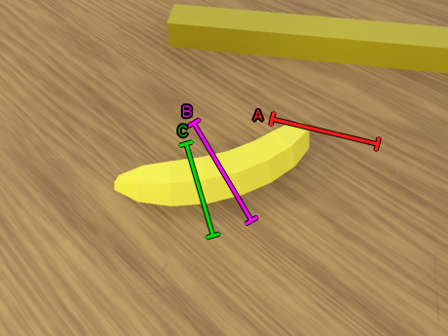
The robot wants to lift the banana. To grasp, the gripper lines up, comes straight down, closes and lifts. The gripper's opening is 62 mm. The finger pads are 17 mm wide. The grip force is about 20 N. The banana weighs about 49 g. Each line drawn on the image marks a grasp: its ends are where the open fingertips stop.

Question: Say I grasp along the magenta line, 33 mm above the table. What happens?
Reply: The fingers miss it, and close on air.
